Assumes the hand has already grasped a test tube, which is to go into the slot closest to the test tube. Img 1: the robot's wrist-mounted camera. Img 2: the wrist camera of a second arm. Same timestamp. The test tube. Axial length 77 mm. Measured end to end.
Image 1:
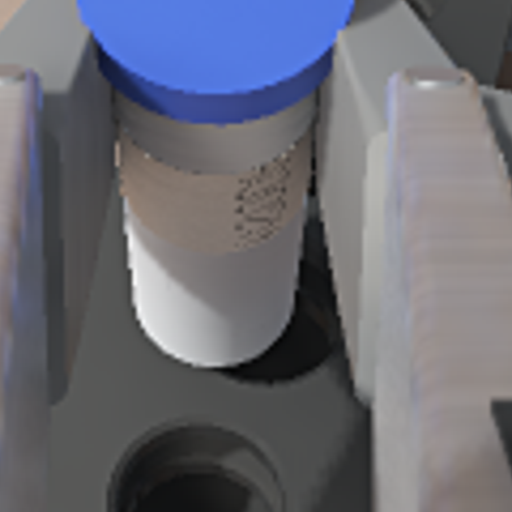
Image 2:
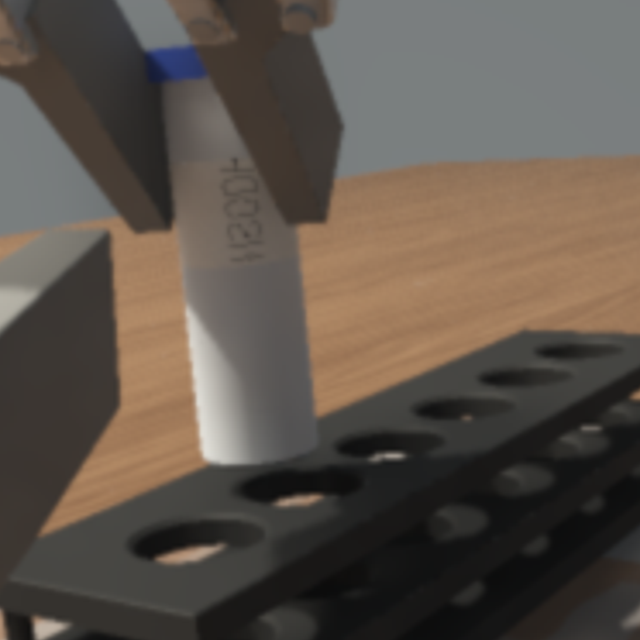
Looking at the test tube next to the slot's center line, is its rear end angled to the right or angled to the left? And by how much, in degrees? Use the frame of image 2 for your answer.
0 deg
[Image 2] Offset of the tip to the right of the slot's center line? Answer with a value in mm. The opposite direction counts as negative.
-7.7
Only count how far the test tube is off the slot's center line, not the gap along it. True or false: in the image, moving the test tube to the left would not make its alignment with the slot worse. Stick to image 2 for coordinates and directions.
False
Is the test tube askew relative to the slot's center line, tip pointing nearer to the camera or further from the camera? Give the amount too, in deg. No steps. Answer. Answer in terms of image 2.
0 deg
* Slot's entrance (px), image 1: [267, 304]
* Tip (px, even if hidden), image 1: [214, 294]
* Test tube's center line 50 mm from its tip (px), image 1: [215, 115]
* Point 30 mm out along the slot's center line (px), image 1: [275, 212]
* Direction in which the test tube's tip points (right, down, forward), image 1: [0.02, 0.50, 0.87]
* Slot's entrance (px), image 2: [304, 484]
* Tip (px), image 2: [261, 452]
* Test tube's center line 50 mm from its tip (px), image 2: [233, 193]
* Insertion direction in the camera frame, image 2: [0.09, 0.97, 0.21]
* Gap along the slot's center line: 6.7 mm
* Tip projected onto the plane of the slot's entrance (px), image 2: [264, 485]
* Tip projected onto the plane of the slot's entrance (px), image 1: [214, 312]
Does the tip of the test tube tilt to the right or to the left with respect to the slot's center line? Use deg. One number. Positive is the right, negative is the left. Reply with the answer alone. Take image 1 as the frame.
0
